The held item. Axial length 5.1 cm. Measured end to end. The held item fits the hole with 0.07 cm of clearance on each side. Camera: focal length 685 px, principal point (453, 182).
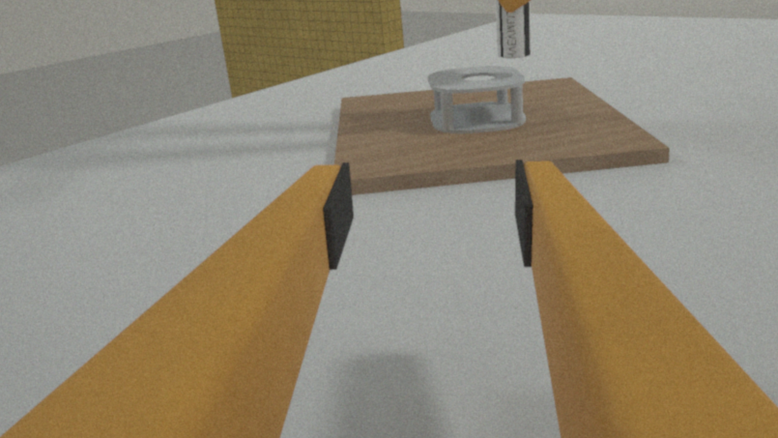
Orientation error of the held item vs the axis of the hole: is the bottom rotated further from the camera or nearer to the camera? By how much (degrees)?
0°
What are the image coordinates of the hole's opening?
(479, 76)
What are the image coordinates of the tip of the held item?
(514, 55)
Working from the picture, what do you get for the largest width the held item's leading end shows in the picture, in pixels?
33 px
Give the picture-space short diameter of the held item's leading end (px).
6 px
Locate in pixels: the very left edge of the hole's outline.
(461, 77)
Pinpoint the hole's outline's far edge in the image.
(479, 72)
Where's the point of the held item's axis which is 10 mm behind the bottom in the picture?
(513, 31)
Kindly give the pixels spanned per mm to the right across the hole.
2.3
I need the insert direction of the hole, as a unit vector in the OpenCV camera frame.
[0.06, 0.93, 0.36]
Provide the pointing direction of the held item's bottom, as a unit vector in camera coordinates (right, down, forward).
[0.06, 0.93, 0.36]
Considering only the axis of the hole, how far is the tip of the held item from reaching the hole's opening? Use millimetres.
8.7 mm
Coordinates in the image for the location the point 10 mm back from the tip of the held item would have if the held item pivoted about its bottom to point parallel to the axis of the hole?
(513, 31)
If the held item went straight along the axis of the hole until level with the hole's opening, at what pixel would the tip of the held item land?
(514, 75)
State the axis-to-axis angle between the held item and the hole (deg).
0°
